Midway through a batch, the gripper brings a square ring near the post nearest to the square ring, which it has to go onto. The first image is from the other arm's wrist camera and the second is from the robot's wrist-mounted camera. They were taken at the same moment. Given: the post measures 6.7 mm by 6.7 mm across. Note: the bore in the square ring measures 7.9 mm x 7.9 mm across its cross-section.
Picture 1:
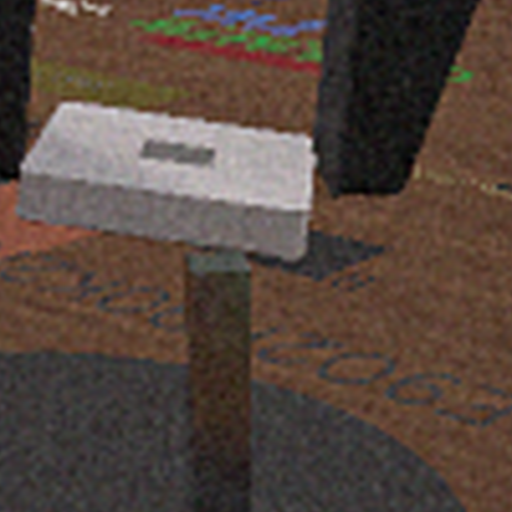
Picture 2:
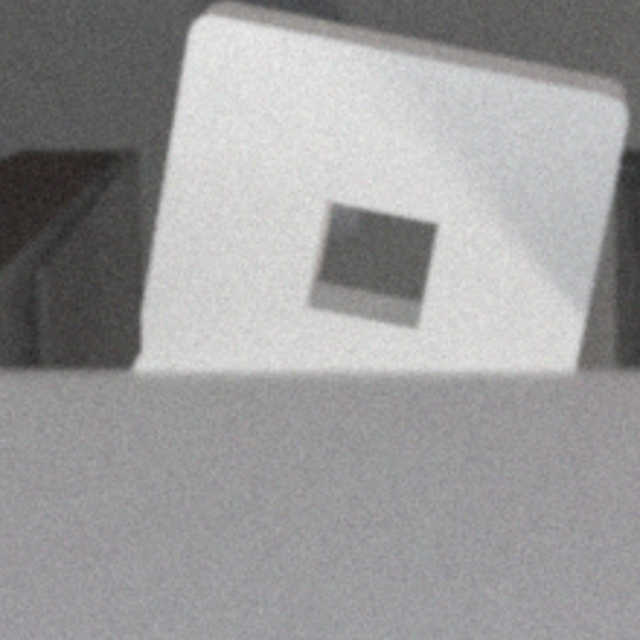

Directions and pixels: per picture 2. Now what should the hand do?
Swing the square ring's back end 8° to the right, pivoting on its leading end. Turn it 11° anticlockwise, as seen from its back end. Shift the square ring 4.9 mm to the left and 0.9 mm nearer to the camera. Then slide it straight on.

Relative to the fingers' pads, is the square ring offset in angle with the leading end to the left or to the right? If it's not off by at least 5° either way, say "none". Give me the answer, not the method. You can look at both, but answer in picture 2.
none

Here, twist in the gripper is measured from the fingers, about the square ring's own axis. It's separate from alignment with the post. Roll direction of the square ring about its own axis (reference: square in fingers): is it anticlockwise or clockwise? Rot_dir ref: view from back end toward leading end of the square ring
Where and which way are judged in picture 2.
clockwise
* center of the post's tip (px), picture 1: (217, 262)
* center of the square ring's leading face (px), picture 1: (172, 198)
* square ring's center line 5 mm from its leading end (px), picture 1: (177, 156)
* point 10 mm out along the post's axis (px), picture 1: (217, 177)
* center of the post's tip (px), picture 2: (314, 196)
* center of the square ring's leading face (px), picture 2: (381, 240)
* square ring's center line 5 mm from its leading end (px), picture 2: (373, 264)
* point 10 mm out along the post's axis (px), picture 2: (311, 242)
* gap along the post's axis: 7.4 mm
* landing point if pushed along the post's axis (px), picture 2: (379, 206)
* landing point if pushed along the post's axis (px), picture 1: (173, 261)
